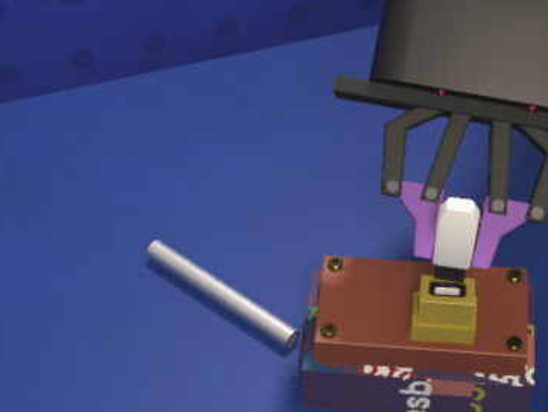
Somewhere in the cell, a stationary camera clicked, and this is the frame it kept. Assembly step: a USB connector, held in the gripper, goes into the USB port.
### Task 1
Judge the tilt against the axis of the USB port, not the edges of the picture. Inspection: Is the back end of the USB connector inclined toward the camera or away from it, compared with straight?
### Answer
The back end is inclined 7° toward the camera.

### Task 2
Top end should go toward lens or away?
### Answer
away

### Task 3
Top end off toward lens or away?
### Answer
toward

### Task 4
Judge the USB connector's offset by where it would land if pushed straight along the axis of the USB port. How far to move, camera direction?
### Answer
4 mm toward the camera.

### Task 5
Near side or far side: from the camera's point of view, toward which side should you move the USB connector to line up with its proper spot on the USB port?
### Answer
Near side

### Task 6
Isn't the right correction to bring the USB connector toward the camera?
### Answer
Yes
